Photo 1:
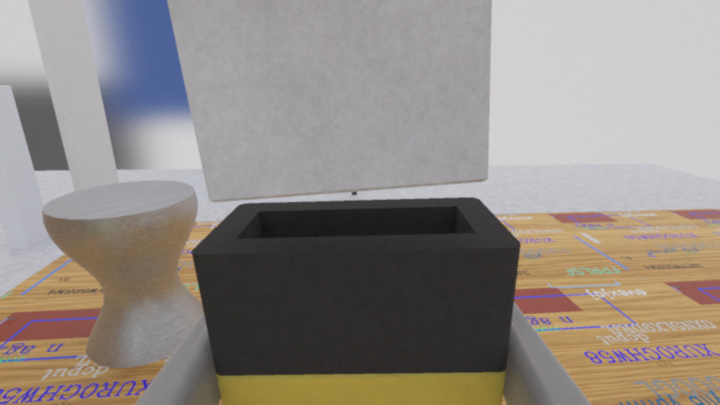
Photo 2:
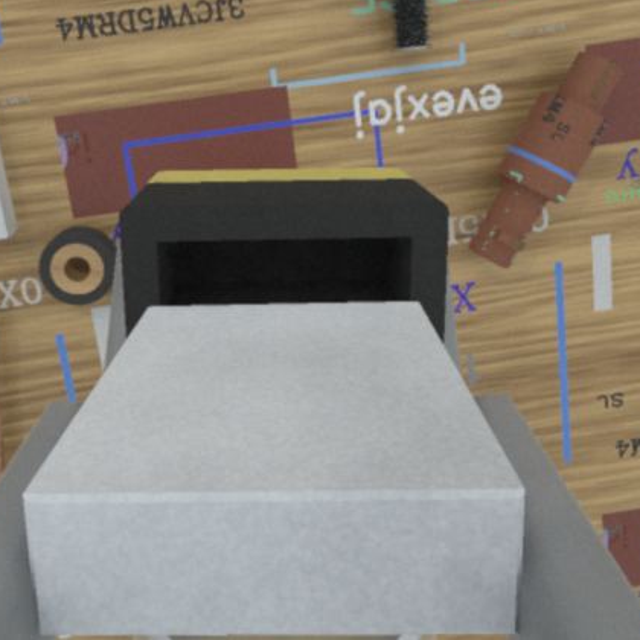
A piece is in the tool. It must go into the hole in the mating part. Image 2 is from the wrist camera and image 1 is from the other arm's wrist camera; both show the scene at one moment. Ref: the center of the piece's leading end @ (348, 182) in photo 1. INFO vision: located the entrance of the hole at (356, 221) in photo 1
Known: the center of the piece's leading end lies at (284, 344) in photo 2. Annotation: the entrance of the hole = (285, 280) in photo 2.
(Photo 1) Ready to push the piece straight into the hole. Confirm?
No. Tilt the piece's tail end 2.6° to the right, pivoting on its leading end. Shift the piece 1.0 mm to the right and 7.5 mm further from the camera. Then push it straight in.
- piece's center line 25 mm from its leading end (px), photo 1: (333, 19)
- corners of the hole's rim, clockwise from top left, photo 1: (258, 211), (456, 206), (476, 233), (236, 238)
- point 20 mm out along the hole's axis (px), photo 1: (351, 117)
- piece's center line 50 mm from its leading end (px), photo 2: (274, 530)
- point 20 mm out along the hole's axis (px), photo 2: (289, 320)
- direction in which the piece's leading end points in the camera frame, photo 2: [0.03, -0.19, 0.98]
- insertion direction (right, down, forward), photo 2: [-0.02, -0.22, 0.98]
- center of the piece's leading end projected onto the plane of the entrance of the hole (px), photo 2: (282, 323)
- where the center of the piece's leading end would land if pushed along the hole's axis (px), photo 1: (351, 236)
